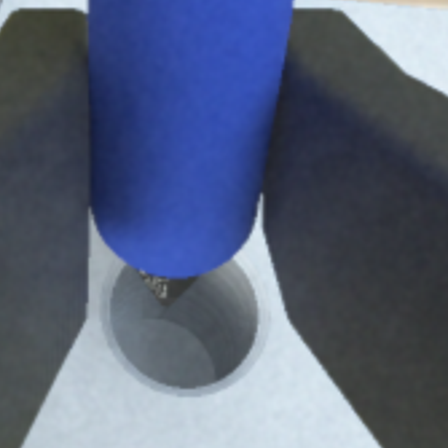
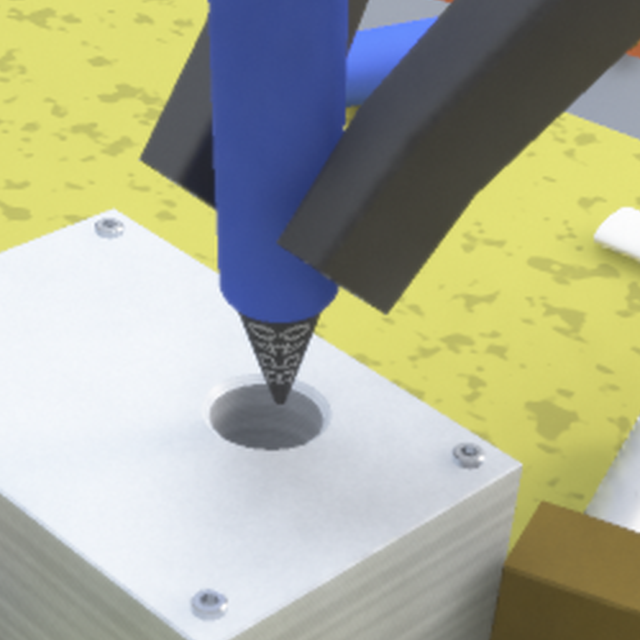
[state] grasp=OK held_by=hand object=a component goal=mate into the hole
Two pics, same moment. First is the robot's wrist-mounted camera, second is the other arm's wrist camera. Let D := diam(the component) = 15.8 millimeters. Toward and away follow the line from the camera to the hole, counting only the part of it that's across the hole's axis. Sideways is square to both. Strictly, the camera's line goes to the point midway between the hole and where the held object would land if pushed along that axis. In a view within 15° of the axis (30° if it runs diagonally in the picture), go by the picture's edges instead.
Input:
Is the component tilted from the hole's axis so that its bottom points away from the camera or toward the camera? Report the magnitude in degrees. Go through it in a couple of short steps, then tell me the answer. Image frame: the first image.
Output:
Bottom at (166, 299)
30 mm back along its center line: (177, 154)
If it were straight, that would be at (202, 205)
The difference has a component of 37.9 px away from the camera
At about 10.61 px/mm, that's 37.9 / 10.61 = 3.6 mm
Its tail end leans asin(3.6 / 30) = 7° that way, so its bottom points toward the camera
Answer: 7° toward

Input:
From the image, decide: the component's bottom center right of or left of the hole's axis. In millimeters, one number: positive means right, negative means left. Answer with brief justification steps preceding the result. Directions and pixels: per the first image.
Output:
Bottom at (166, 299), hole at (185, 308)
Gap along the axis ≈ 3.0 mm
Pushed straight in, it lands at (163, 307)
Its miss has a component of 21.1 px left
Scale that way ≈ 9.37 px/mm
Offset = 21.1 / 9.37 = 2.3 mm
Answer: -2.3

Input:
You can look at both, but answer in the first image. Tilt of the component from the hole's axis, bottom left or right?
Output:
right
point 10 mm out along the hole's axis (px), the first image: (197, 281)
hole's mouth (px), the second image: (266, 410)
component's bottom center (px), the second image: (280, 400)
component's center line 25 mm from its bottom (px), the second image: (279, 262)
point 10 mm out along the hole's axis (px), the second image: (270, 351)
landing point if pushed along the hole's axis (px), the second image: (278, 418)

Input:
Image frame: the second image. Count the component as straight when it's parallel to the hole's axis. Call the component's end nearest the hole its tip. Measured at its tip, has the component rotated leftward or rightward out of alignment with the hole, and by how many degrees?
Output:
Rightward, 3°
